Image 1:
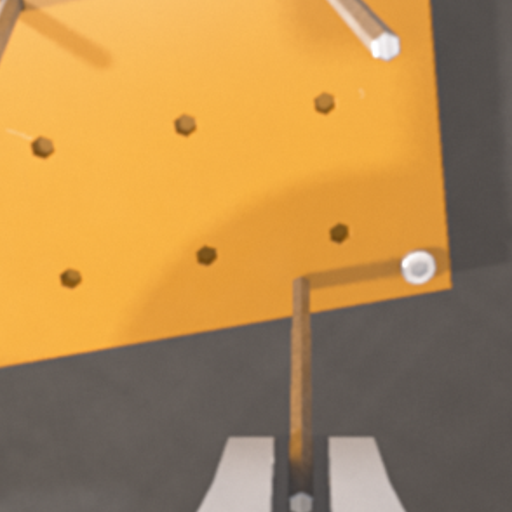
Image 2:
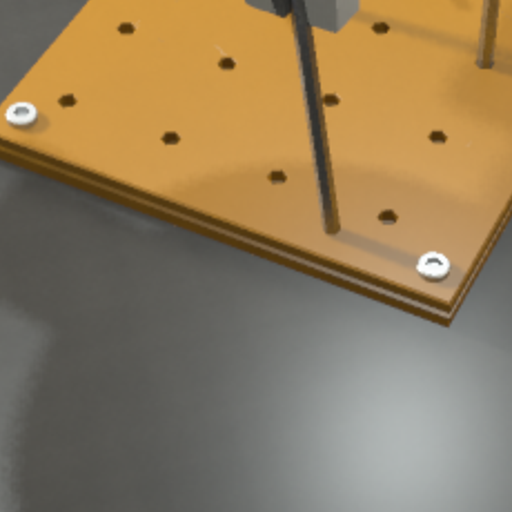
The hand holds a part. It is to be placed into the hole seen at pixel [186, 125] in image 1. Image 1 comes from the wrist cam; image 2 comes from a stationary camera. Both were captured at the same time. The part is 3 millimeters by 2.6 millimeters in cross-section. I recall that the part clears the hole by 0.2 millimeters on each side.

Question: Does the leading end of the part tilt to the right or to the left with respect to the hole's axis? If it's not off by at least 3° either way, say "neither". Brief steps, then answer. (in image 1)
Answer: Leading end at (301, 284)
50 mm back along its center line: (301, 478)
If it were straight, that would be at (363, 470)
The difference has a component of 62.2 px to the left
At about 8.61 px/mm, that's 62.2 / 8.61 = 7.2 mm
Its back end leans asin(7.2 / 50) = 8° that way, so its leading end points to the right
Answer: Right
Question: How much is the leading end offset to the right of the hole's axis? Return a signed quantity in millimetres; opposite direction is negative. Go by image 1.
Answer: 10.7
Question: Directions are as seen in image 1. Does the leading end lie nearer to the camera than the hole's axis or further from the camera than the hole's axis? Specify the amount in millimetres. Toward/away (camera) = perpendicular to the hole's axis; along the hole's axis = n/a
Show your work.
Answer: Image 1: leading end at (301, 284), hole at (186, 125)
Image 2: leading end at (331, 230), hole at (331, 99)
Let g be the gap along the axis, d the offset away from image 1's camera, and s the offset to the right in image 1
s ≈ 10.7 mm
In image 1 it looks 27.5 mm out along the axis: 0.31 g + 0.95 d - 0.1 s = 27.5
In image 2 it looks -22.0 mm out along the axis: 0.72 g - 0.66 d - 0.21 s = -22.0
Solving: g = 0.1 mm, d = 30.0 mm
Answer: 30.0 mm further
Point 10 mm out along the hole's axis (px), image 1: (189, 147)
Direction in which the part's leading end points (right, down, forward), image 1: [0.00, -0.37, 0.93]
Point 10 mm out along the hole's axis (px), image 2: (332, 58)
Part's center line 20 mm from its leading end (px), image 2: (319, 141)
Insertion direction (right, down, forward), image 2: [-0.02, 0.69, 0.72]
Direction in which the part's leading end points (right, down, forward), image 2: [0.11, 0.73, 0.67]
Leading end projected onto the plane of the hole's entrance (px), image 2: (331, 231)
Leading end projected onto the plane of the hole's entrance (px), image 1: (300, 283)
